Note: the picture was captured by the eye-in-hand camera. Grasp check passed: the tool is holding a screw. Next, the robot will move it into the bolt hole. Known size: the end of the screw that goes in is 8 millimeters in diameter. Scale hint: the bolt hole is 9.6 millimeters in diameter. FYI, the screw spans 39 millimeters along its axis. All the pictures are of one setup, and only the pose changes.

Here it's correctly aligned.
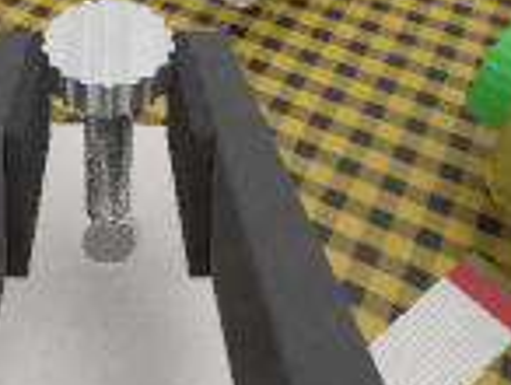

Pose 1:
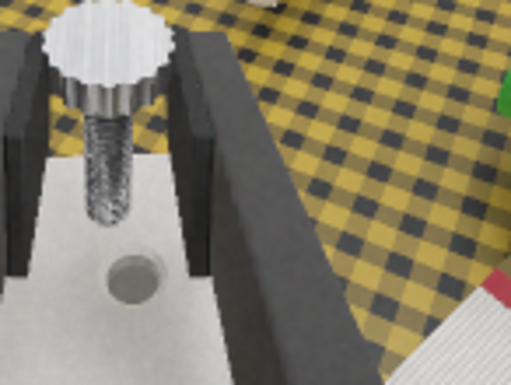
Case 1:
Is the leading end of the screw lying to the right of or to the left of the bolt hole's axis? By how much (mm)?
Left, 2.6 mm
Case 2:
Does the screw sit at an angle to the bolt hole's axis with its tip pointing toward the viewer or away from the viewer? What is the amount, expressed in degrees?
Toward, 3°
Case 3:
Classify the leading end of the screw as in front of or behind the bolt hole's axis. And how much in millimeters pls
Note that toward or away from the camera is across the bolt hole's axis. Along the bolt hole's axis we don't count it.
Behind, 4.8 mm
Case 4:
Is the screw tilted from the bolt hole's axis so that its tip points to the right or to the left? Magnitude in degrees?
Left, 5°
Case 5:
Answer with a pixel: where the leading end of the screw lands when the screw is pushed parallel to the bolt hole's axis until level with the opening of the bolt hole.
(114, 252)
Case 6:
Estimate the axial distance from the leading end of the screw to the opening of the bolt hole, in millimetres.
13.8 mm

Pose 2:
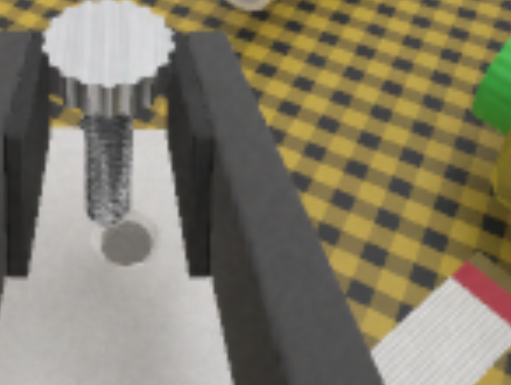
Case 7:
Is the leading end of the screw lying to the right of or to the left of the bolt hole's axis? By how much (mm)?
Left, 3.2 mm
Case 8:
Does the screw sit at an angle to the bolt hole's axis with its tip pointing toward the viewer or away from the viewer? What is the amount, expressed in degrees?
0°
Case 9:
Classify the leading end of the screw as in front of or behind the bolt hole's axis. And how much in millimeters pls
In front, 2.7 mm
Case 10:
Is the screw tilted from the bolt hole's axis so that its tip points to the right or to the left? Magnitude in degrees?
0°
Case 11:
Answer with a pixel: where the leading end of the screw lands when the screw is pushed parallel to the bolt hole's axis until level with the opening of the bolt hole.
(108, 250)
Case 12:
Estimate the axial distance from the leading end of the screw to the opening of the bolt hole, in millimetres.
11.8 mm

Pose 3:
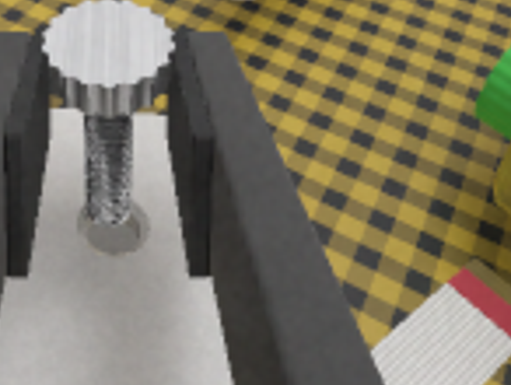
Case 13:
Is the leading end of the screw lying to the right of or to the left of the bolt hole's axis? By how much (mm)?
Left, 1.1 mm
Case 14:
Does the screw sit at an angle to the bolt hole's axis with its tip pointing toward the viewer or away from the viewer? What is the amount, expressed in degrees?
0°
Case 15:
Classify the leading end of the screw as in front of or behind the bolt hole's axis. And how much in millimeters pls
Behind, 2.8 mm
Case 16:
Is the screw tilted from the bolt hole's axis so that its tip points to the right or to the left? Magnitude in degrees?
Right, 4°
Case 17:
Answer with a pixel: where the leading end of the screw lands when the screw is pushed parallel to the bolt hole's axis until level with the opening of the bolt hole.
(108, 210)
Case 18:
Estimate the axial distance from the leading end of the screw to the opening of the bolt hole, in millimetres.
0.4 mm

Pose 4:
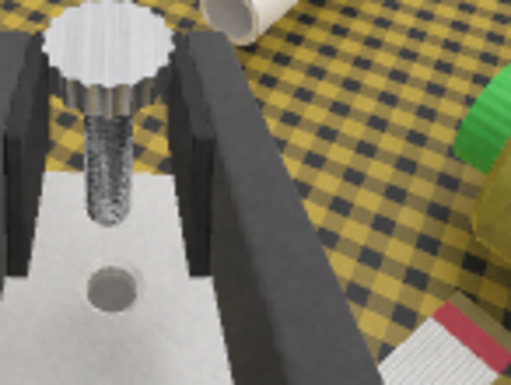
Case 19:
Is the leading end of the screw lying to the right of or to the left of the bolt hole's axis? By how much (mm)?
Left, 0.6 mm
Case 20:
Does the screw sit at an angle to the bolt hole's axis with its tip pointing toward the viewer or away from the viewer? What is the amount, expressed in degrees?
0°
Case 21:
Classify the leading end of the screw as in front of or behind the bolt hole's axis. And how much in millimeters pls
Behind, 0.3 mm
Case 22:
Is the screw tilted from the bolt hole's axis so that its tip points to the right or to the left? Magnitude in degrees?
0°
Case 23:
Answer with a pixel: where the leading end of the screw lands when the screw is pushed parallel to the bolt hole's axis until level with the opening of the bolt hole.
(108, 283)
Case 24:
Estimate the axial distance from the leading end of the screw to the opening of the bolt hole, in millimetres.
22.5 mm
